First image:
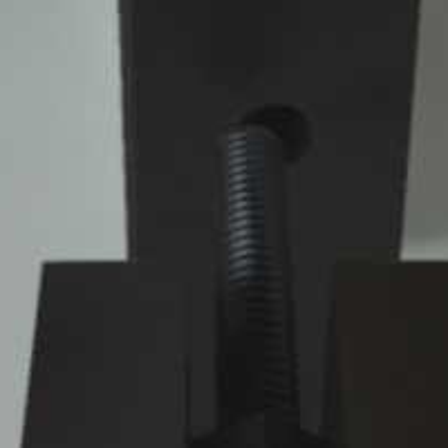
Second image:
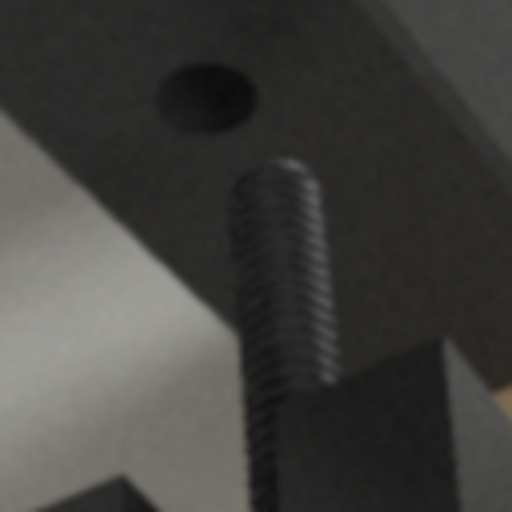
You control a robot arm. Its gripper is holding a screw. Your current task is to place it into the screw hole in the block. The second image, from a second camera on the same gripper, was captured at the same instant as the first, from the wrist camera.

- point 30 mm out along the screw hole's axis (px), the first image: (301, 368)
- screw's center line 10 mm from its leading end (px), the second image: (283, 307)
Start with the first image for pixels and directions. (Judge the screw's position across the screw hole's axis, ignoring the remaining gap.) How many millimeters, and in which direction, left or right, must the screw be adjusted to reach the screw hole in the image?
2.4 mm, right
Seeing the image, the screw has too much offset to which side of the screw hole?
The left
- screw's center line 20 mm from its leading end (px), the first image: (254, 310)
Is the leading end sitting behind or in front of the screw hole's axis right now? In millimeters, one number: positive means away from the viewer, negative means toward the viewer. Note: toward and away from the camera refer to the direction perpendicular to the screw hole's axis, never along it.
-3.5
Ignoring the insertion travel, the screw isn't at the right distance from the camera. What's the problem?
It's too close to the camera.
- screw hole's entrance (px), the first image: (274, 136)
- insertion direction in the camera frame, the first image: [-0.03, -0.50, 0.87]
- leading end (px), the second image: (272, 187)
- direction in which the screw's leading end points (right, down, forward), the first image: [0.00, -0.52, 0.86]
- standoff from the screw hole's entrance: 6.7 mm
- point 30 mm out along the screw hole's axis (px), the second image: (222, 488)
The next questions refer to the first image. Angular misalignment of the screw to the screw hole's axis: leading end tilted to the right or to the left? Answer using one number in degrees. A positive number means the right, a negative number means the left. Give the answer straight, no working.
2
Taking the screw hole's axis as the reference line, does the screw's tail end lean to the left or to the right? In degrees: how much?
2° left
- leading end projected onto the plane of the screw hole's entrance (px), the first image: (245, 106)
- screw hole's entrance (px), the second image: (206, 99)
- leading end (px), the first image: (248, 150)
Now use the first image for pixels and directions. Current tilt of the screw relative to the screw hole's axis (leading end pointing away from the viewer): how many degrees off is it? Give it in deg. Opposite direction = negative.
-1
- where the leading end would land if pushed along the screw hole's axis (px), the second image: (266, 111)
